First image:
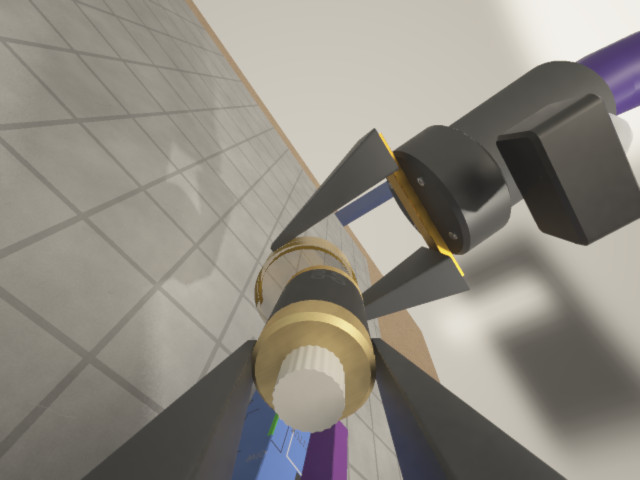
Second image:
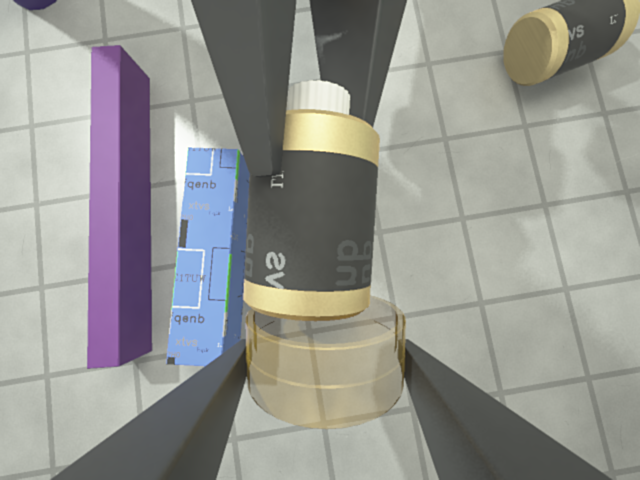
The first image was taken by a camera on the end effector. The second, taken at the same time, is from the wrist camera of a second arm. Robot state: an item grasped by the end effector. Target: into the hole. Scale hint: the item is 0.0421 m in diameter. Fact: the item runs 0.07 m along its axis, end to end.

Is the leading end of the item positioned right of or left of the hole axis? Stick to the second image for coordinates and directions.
left
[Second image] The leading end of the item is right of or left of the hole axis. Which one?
left
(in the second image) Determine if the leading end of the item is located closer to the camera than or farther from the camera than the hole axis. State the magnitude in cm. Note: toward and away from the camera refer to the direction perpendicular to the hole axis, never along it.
closer, 0.5 cm
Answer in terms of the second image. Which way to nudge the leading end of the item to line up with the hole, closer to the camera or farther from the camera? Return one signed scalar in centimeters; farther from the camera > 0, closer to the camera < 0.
0.5
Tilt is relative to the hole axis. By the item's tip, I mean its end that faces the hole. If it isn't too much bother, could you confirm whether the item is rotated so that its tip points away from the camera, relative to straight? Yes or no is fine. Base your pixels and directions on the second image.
No
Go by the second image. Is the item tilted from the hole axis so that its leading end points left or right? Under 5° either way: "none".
none
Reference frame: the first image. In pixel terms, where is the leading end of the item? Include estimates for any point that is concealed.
(321, 302)
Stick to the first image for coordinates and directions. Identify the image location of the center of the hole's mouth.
(306, 295)
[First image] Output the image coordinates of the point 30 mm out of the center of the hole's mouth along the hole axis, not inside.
(306, 321)
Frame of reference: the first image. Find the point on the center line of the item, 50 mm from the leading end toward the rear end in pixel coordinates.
(314, 360)
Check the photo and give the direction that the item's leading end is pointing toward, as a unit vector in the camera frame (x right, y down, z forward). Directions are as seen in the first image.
[0.06, -0.19, 0.98]
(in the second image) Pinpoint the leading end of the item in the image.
(306, 303)
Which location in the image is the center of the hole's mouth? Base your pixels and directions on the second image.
(325, 311)
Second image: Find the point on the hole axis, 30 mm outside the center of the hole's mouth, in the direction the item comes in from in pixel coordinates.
(325, 228)
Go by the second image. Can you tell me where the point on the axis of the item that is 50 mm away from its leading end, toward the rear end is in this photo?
(315, 156)
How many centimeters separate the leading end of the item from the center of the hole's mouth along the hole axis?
0.5 cm
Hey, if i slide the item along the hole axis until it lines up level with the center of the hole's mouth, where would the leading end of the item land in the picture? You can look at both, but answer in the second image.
(306, 316)
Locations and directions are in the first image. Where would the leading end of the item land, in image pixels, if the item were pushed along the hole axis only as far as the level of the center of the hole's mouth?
(321, 299)
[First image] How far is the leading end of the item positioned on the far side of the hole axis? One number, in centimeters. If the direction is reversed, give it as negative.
0.3
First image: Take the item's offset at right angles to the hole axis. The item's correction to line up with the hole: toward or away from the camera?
Toward
